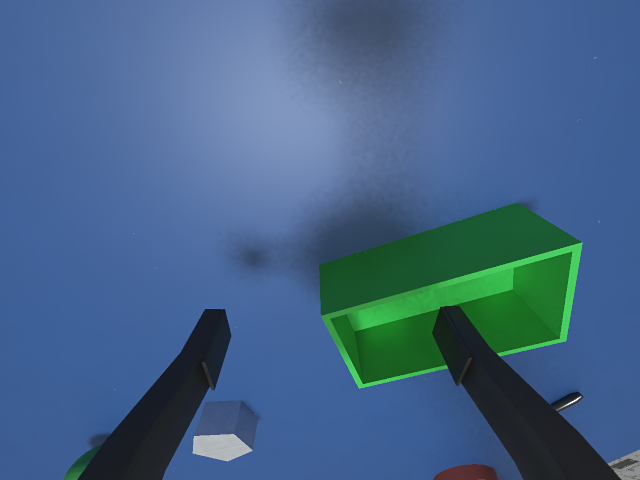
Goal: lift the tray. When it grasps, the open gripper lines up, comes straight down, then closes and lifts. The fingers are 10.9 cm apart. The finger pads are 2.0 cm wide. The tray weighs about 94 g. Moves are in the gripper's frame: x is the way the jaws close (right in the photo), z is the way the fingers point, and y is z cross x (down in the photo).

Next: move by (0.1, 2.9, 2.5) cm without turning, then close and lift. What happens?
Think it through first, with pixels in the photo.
Open fingertips: (248, 323) and (412, 321)
Their height above the table: 3.1 cm
Way in: clear.
The fingers overlap it by 1.7 cm from their tips.
Width at the pads: 1.1 cm
Once gripped, the pads press on it head-on.
Weight: about 94 g
Center of mass: (430, 294), 6.6 cm horizontally from the middle of where it's gripped
The pads can hold that.
Answer: It's held firmly, and lifts cleanly.

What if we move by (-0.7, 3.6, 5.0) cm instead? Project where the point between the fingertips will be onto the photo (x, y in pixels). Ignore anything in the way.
(317, 303)

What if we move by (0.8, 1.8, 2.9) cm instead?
(342, 306)

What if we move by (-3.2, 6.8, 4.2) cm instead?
(286, 340)

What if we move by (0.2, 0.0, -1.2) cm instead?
(339, 339)
